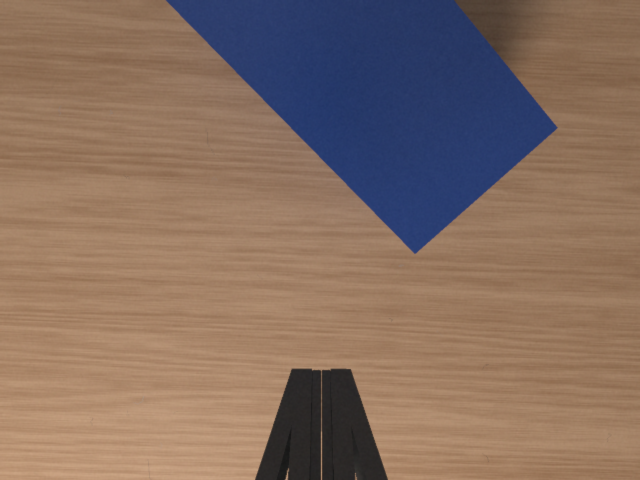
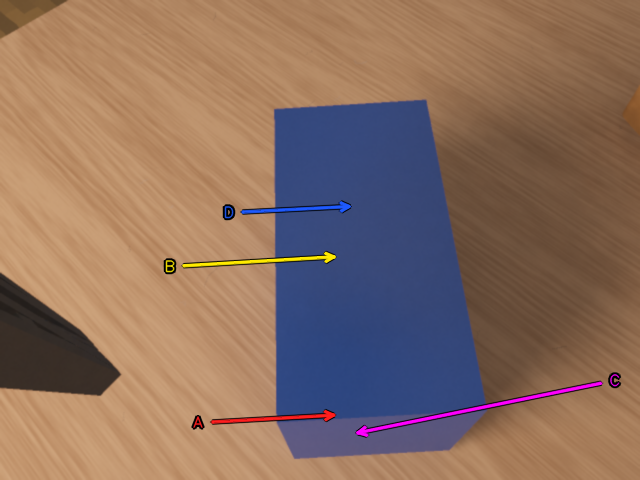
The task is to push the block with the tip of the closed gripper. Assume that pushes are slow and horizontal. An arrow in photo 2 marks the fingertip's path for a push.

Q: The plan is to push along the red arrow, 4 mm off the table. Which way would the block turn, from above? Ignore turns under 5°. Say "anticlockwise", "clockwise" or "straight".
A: anticlockwise
